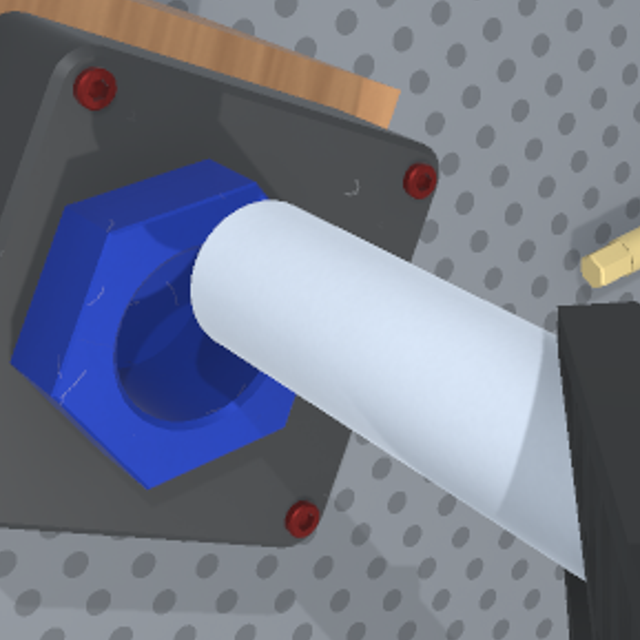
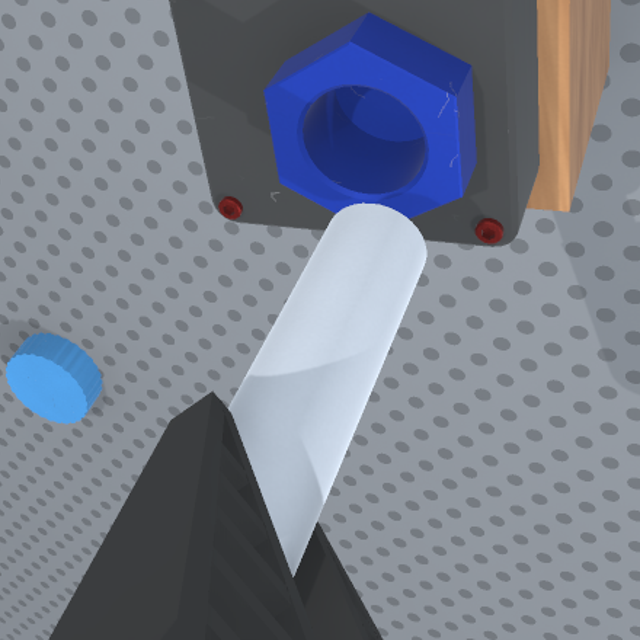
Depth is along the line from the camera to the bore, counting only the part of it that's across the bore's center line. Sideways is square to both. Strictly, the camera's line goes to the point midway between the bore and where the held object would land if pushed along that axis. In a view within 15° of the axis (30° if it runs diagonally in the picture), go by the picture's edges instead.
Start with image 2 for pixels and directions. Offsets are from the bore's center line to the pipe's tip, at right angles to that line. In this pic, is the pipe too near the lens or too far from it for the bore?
Too far
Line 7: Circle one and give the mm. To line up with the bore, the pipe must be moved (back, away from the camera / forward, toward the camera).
Forward, toward the camera, 8.2 mm
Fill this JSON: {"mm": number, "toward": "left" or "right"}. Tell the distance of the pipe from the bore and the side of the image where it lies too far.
{"mm": 11.2, "toward": "right"}
